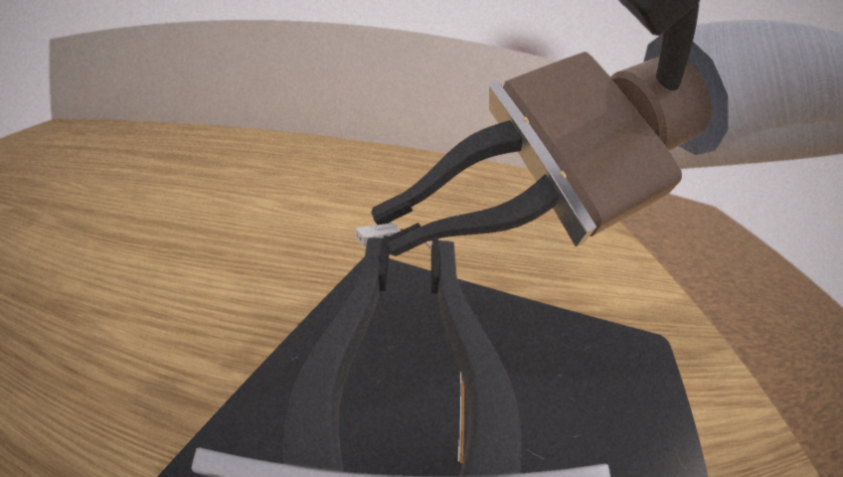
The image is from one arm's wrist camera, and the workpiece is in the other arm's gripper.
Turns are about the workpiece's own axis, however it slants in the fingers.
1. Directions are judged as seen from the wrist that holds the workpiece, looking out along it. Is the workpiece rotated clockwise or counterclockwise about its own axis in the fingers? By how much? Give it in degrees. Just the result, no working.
Clockwise, 30.1°
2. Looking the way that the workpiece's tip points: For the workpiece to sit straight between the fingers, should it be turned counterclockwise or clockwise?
Counterclockwise
